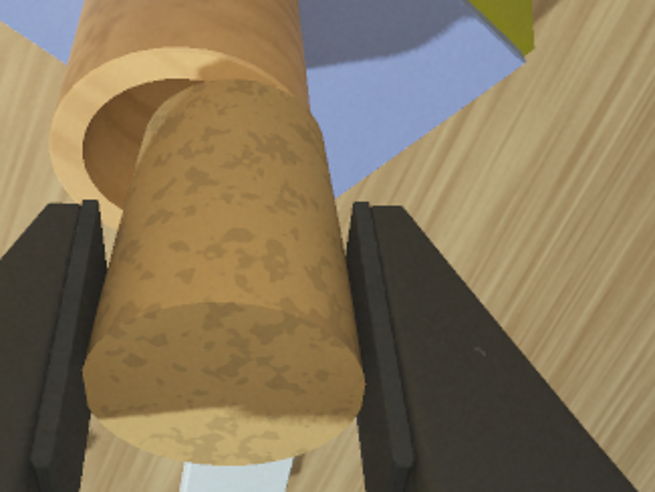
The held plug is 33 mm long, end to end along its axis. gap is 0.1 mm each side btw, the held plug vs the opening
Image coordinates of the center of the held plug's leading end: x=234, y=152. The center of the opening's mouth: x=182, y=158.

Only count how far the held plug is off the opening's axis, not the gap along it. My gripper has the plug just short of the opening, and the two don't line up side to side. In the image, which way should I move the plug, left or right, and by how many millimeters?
Left, 6.3 mm

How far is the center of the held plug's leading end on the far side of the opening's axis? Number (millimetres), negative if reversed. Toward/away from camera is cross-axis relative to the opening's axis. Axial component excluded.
-1.7

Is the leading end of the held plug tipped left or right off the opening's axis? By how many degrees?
right, 2 deg

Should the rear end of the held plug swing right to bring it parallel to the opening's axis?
yes

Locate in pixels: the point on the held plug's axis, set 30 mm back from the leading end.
x=224, y=364

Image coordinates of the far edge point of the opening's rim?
x=181, y=226

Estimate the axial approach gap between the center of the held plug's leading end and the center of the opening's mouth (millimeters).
0.5 mm

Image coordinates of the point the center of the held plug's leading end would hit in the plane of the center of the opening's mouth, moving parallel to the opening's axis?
x=234, y=149

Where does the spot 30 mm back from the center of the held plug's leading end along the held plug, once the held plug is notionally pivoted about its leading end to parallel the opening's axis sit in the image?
x=233, y=366
